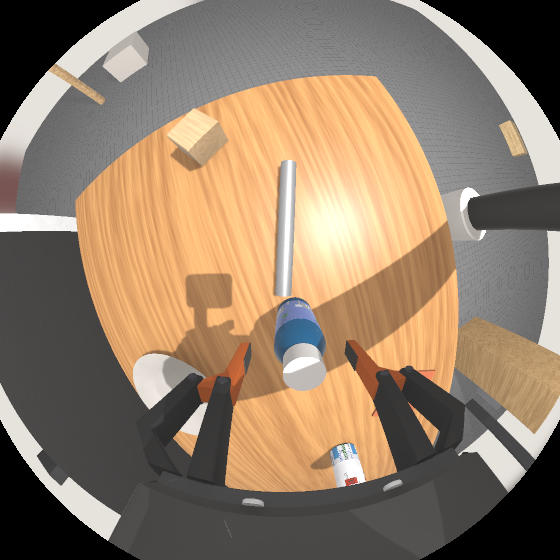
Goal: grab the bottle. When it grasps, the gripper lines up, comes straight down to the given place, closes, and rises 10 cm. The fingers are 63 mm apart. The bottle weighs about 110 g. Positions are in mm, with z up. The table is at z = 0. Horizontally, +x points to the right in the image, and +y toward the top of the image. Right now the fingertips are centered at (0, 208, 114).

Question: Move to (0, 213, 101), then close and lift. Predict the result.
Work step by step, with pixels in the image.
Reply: Open fingertips: (253, 335) and (340, 333)
Their height above the table: 101 mm
Way in: clear.
The fingers overlap it by 24 mm from their tips.
They only catch its edge, so the first finger pushes it aside.
Answer: A finger catches its edge, and pushes it aside.
